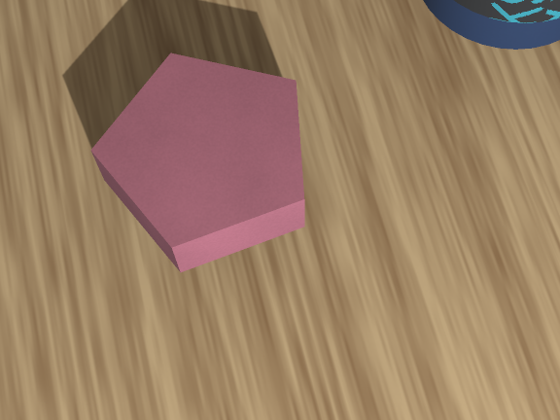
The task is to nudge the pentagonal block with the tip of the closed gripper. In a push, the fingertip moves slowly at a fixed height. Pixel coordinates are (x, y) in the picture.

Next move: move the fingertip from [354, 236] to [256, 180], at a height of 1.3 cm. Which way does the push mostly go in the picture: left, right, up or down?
left

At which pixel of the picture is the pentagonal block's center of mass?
[210, 158]

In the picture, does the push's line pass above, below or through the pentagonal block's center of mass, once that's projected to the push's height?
Through it

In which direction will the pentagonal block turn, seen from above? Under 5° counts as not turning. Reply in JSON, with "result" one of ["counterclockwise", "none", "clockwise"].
{"result": "none"}
